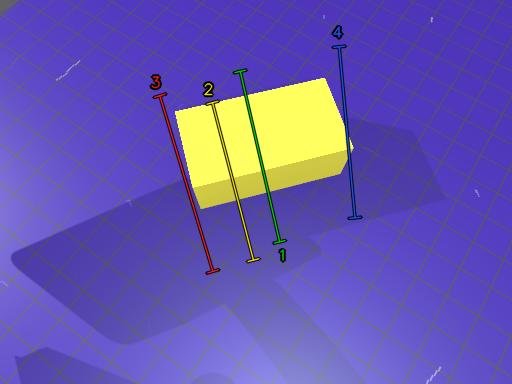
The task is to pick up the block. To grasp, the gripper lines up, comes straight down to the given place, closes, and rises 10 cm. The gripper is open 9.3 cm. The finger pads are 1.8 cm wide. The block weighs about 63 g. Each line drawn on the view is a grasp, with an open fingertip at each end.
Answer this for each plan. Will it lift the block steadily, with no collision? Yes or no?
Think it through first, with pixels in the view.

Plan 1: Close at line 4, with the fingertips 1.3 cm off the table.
Open fingertips: (354, 217) and (339, 46)
Way in: clear.
The fingers overlap it by 1.4 cm from their tips.
They meet a corner or a slope.
That's too steep for friction to hold.
Answer: No
